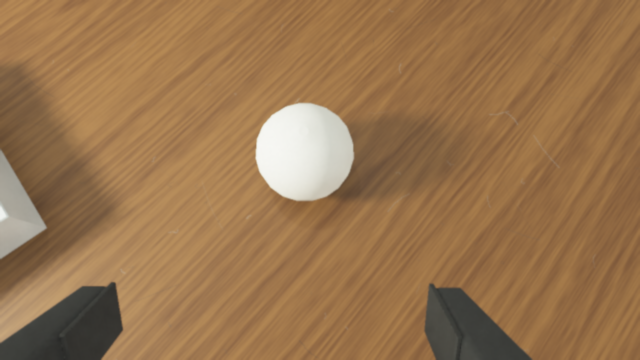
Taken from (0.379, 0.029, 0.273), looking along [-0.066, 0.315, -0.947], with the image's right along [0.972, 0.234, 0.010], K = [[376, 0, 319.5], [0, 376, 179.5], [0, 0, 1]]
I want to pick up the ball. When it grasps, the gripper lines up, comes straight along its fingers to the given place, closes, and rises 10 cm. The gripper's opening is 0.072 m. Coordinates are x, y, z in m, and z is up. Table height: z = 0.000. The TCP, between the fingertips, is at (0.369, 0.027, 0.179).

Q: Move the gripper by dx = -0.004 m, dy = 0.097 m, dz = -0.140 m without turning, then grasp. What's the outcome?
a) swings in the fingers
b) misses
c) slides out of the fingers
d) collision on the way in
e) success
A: d

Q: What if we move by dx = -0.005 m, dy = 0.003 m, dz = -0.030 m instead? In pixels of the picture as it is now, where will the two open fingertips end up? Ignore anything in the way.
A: (156, 292) and (385, 293)

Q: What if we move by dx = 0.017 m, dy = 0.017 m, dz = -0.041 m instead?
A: (242, 268) and (448, 269)
